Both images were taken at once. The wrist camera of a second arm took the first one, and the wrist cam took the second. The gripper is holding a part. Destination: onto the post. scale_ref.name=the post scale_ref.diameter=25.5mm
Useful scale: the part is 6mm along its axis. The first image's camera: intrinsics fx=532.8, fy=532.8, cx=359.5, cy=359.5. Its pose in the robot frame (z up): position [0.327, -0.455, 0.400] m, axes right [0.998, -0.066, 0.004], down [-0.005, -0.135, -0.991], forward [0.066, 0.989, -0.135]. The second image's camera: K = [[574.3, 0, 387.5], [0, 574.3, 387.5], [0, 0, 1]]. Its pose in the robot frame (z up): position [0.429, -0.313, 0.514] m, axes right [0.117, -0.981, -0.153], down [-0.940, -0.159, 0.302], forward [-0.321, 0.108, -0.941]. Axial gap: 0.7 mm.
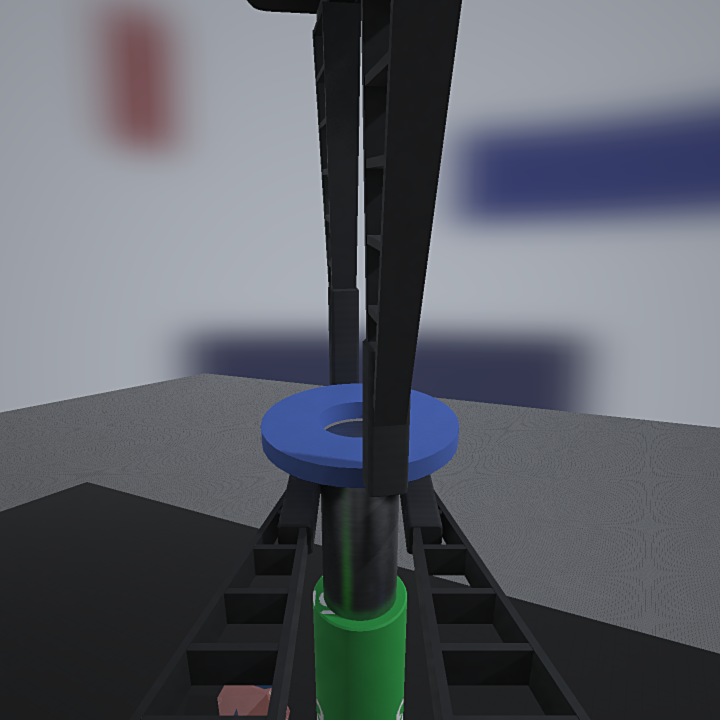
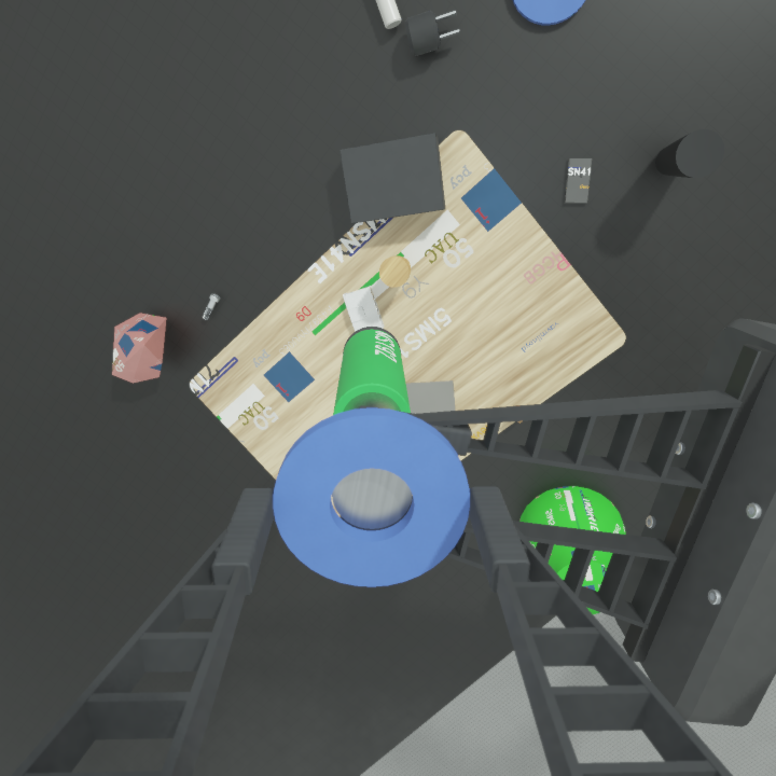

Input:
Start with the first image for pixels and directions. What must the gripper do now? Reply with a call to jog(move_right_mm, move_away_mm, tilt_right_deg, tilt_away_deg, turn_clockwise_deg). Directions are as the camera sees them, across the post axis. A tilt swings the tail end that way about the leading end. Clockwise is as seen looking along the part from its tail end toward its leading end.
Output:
jog(0.0, 0.0, 0, 0, 0)
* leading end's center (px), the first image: (359, 436)
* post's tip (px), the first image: (360, 438)
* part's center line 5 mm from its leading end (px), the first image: (359, 421)
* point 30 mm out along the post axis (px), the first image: (360, 346)
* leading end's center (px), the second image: (372, 495)
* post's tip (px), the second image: (372, 494)
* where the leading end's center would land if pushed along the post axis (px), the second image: (372, 494)
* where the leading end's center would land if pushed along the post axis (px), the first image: (359, 438)
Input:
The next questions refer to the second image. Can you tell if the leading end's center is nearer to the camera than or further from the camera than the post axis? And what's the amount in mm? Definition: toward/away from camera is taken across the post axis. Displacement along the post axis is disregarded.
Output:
0.0 mm
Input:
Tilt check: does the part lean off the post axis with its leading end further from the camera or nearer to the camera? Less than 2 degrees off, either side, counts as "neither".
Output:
neither
